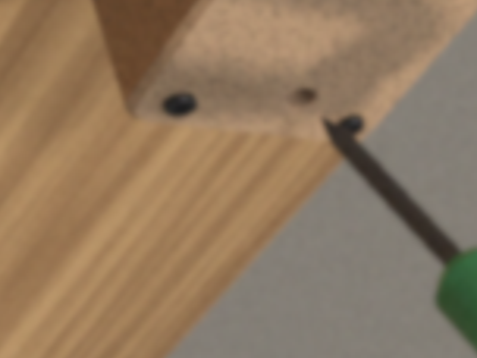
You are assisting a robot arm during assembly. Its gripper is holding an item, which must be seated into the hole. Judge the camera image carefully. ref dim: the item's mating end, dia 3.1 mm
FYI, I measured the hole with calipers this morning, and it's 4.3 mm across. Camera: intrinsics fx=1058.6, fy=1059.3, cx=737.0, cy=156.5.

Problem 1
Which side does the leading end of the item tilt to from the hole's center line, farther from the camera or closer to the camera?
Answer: farther
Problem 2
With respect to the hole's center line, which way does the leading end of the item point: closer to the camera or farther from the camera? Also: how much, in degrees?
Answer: 5° farther
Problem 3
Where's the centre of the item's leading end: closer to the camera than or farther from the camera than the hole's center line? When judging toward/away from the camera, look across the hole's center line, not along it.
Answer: farther
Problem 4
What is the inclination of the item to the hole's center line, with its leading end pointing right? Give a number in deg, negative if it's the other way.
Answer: -16
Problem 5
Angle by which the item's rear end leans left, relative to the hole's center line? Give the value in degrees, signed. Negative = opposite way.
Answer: -16
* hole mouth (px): x=301, y=98
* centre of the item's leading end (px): x=321, y=118
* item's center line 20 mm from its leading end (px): x=406, y=208
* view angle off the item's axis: 53°
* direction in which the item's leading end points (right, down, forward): [-0.70, -0.62, 0.35]
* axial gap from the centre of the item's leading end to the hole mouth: 3 mm
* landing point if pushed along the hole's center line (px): x=314, y=100
